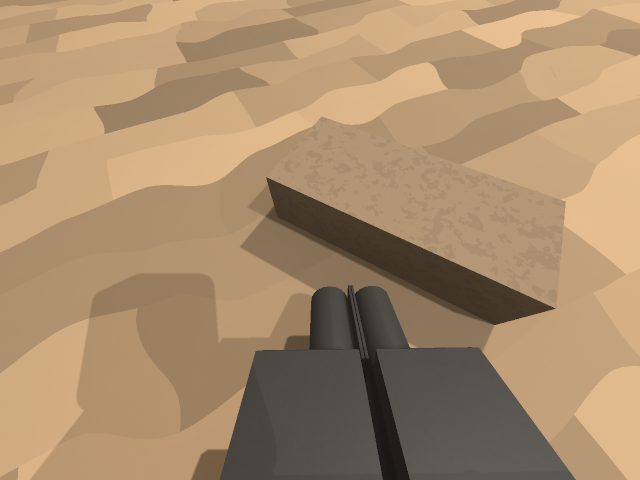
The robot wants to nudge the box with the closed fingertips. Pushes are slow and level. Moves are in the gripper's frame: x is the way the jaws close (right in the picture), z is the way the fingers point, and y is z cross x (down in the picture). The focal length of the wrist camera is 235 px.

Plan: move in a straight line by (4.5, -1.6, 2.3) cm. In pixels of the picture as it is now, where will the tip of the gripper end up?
(452, 239)

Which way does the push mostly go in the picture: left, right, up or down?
right

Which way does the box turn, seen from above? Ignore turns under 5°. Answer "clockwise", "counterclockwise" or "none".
counterclockwise
